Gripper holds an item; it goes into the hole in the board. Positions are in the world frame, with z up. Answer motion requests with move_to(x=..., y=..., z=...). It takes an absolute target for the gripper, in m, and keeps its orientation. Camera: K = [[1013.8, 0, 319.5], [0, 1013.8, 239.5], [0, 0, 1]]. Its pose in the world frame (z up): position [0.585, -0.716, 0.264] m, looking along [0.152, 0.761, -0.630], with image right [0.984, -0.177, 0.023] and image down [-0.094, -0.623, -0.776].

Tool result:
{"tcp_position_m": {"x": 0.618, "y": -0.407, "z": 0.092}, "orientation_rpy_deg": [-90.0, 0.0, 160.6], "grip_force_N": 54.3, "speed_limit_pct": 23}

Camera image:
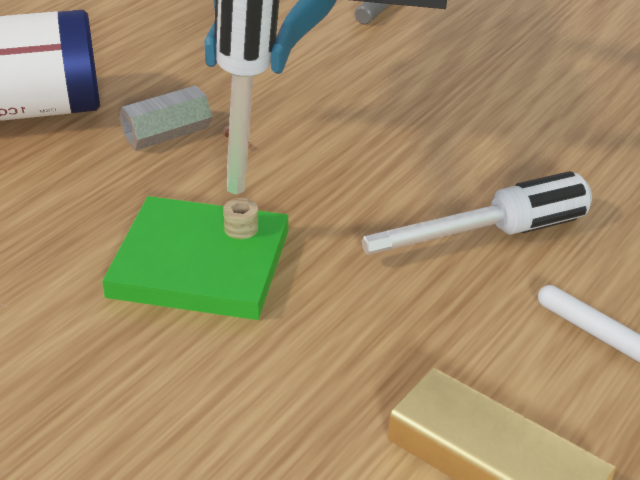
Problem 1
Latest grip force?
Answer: 54.3 N

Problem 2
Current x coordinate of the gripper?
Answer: 0.618 m

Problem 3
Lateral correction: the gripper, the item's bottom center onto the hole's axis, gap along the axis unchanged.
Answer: move_to(x=0.619, y=-0.410, z=0.092)
